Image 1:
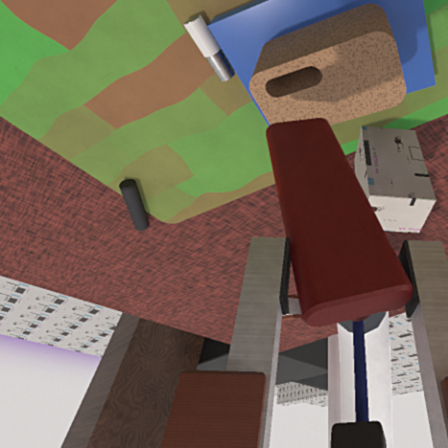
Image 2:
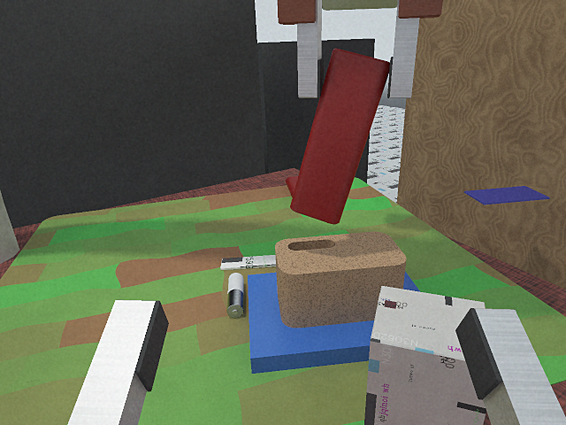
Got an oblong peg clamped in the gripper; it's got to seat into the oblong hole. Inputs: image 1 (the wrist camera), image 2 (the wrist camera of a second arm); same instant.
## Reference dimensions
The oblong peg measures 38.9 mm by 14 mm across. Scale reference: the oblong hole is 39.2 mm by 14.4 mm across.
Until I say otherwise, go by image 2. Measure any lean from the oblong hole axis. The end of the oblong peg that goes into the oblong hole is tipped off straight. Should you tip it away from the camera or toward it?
away
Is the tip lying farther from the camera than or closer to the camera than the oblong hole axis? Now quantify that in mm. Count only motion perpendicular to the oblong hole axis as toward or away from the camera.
13.5 mm closer
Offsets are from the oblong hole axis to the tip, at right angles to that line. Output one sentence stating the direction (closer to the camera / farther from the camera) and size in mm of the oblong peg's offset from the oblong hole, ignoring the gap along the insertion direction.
The oblong peg is 13.5 mm closer to the camera.
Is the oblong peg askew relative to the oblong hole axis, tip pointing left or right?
Left
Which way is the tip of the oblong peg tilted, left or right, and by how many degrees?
Left, 15.9 degrees
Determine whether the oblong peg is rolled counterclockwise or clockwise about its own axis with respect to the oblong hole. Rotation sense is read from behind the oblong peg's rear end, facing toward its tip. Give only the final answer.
Clockwise
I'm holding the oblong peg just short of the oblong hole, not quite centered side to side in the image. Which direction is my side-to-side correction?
Leftward.
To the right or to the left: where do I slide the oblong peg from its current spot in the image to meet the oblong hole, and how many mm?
To the left, 2.2 mm
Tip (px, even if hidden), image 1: [297, 129]
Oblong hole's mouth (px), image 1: [293, 82]
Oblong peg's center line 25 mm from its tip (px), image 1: [306, 153]
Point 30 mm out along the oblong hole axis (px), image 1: [288, 108]
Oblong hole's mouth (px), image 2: [311, 244]
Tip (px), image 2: [314, 215]
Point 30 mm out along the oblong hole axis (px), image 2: [311, 211]
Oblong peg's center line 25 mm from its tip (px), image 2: [323, 184]
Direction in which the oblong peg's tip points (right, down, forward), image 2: [-0.24, 0.90, 0.37]
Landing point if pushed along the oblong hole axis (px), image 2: [314, 253]
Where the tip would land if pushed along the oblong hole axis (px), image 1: [301, 99]
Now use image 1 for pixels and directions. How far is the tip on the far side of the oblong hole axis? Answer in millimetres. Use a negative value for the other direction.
+11.8
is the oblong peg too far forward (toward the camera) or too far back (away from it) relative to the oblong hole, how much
too far back, 11.8 mm
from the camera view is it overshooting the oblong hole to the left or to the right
to the right
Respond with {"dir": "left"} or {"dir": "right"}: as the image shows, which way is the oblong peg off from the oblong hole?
{"dir": "right"}
